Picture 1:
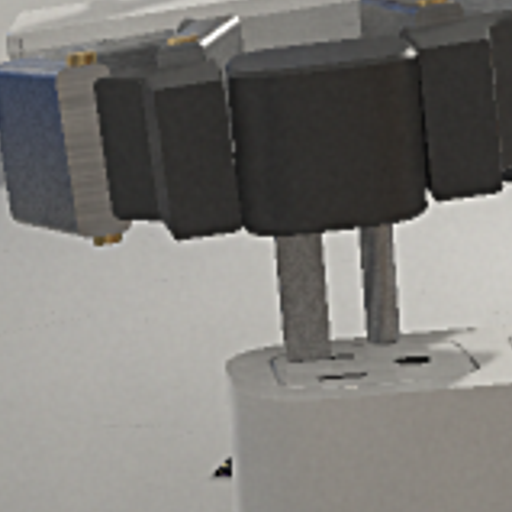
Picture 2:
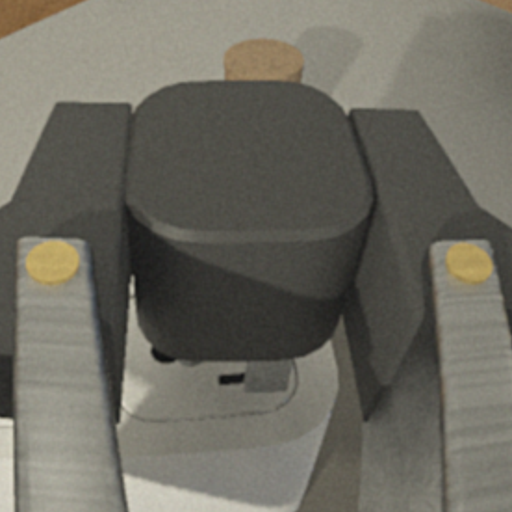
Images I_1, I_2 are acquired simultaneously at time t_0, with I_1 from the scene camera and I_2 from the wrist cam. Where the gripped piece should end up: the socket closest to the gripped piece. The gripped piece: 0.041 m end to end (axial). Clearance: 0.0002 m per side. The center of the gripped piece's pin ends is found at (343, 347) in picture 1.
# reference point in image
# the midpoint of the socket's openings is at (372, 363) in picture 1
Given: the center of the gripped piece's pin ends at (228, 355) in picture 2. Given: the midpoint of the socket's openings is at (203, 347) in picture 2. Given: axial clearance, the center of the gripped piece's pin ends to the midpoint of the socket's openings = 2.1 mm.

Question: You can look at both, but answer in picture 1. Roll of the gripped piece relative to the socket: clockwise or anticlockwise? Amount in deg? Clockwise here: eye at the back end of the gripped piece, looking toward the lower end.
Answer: clockwise, 4°
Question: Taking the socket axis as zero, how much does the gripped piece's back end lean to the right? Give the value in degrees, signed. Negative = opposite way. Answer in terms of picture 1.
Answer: -2
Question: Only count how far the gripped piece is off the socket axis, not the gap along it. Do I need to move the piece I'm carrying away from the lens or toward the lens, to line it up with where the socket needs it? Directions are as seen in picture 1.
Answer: I need to move it toward the lens.
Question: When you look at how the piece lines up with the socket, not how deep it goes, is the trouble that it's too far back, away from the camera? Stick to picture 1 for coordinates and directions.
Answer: Yes
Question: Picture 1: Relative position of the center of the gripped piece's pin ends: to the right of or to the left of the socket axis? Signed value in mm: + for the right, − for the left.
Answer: -4.0
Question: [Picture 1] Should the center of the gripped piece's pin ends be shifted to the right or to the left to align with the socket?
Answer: right
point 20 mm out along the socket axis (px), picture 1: (366, 222)
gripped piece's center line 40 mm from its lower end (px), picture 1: (319, 61)
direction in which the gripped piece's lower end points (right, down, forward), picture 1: [0.12, 0.93, 0.35]
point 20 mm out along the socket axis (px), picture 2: (201, 267)
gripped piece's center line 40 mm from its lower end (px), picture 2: (245, 152)
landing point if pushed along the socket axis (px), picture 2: (228, 362)
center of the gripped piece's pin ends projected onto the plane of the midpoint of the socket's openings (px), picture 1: (343, 361)
